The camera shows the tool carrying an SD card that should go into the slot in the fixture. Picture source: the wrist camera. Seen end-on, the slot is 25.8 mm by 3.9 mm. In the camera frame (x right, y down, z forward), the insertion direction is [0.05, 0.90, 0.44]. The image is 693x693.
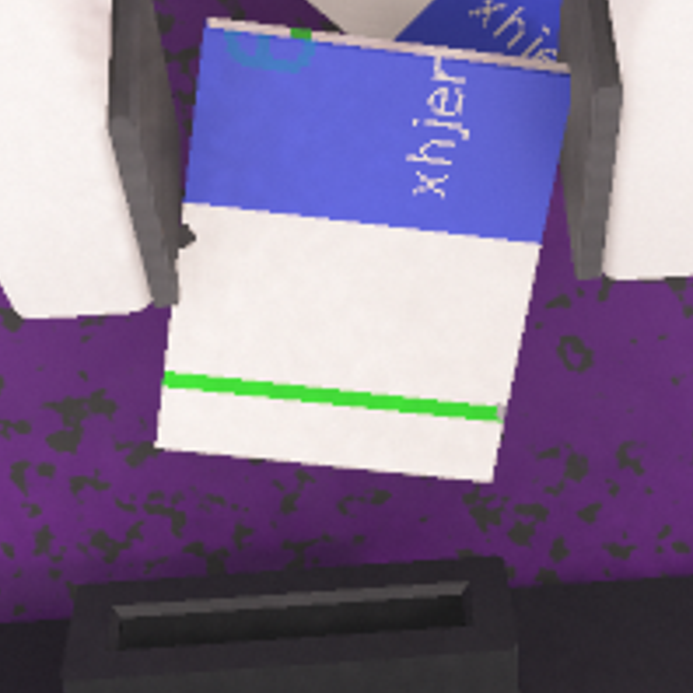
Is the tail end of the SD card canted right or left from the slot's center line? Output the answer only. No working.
right
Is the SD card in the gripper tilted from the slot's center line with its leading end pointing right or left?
left
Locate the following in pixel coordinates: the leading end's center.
[324, 458]
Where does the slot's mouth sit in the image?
[290, 615]
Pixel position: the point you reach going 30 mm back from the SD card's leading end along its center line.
[386, 74]
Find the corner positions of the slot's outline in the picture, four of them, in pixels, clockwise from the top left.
[119, 611], [460, 587], [464, 620], [114, 645]
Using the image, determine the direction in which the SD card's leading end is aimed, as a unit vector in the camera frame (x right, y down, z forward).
[-0.15, 0.89, 0.42]
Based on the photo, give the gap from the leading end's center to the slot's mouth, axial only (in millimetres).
13.5 mm
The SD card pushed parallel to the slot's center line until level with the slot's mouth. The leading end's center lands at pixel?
[337, 608]
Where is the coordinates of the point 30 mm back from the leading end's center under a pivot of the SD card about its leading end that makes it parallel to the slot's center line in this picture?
[292, 71]
